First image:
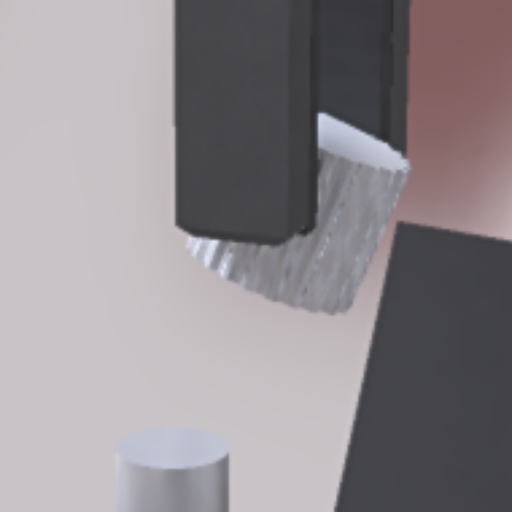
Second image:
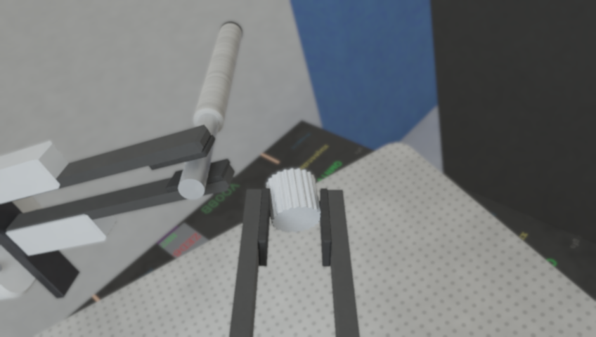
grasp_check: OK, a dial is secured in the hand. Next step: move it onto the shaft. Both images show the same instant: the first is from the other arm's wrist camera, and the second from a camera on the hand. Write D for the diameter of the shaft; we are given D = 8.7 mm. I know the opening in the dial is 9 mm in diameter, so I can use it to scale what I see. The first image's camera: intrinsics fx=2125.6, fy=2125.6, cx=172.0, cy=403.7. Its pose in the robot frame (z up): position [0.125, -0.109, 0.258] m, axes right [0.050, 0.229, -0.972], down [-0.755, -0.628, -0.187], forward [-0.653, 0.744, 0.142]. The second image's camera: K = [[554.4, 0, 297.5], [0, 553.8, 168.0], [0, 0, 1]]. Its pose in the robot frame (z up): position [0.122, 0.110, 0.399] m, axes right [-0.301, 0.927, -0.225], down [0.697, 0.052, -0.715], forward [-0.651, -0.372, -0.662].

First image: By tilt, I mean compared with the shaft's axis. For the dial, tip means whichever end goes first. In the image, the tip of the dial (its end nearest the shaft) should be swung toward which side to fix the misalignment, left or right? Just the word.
right
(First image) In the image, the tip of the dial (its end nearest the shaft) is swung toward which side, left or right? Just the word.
left
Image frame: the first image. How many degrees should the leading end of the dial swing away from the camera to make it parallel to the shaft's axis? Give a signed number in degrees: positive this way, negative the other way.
0
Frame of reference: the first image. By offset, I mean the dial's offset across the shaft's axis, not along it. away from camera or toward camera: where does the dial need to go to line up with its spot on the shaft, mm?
toward camera, 32.7 mm
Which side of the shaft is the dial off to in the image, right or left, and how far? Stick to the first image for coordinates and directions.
Right, 7.8 mm
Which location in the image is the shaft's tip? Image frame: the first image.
(172, 447)
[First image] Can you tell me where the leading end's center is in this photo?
(269, 274)
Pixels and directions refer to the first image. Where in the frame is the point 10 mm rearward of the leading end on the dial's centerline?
(311, 172)
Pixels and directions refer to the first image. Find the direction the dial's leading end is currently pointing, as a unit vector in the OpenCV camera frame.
[-0.36, 0.87, 0.33]
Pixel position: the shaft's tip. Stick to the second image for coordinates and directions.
(191, 189)
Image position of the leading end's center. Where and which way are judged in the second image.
(290, 182)
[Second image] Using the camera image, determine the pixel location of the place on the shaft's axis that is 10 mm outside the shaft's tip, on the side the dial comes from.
(186, 208)
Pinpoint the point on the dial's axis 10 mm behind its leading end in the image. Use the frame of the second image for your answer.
(295, 209)
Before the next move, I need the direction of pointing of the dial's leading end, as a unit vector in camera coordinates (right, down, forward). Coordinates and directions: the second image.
[-0.14, -0.81, 0.57]
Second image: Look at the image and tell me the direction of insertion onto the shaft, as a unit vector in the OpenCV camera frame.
[0.00, -0.58, 0.82]
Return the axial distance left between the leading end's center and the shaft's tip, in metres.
0.0041 m
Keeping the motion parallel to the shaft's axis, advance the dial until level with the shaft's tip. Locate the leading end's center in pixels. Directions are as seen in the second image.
(290, 175)
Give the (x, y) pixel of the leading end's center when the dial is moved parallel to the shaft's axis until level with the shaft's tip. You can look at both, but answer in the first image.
(268, 317)
